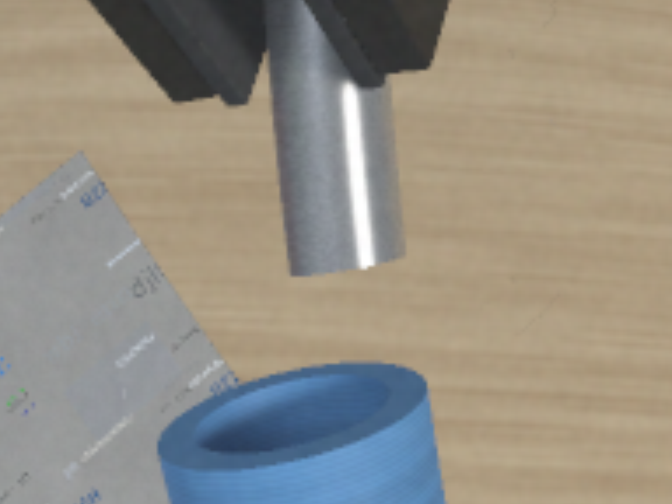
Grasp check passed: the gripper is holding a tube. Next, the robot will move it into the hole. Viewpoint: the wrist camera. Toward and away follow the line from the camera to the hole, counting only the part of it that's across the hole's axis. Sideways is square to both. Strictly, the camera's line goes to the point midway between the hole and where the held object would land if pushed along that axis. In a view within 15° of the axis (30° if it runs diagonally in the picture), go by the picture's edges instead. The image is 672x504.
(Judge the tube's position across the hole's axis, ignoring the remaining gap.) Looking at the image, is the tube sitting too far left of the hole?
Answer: No

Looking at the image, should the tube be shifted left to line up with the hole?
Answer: Yes

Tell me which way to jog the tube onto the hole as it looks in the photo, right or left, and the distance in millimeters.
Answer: Left, 6.6 millimeters

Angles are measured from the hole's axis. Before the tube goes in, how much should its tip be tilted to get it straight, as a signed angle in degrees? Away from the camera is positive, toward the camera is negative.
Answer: +7°

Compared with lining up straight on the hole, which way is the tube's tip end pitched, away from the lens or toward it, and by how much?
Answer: Toward the lens, 7°
